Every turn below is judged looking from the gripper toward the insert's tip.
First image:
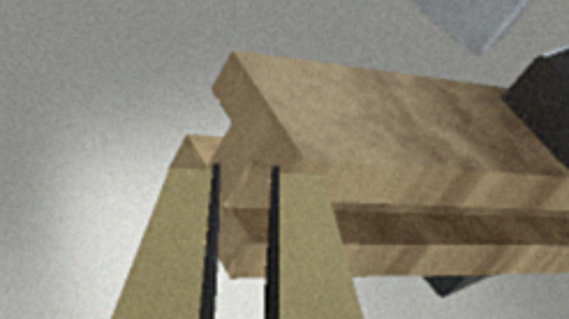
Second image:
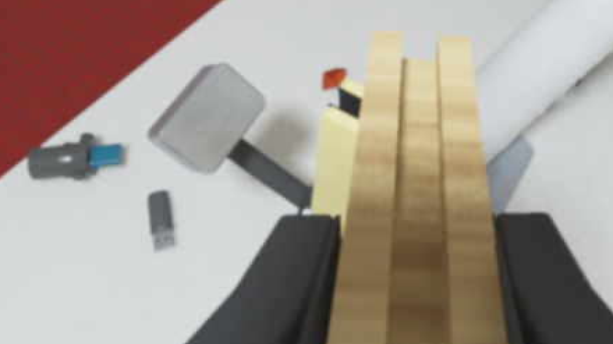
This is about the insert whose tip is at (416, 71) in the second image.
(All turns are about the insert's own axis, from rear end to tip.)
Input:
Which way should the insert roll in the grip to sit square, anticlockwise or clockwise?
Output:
Anticlockwise
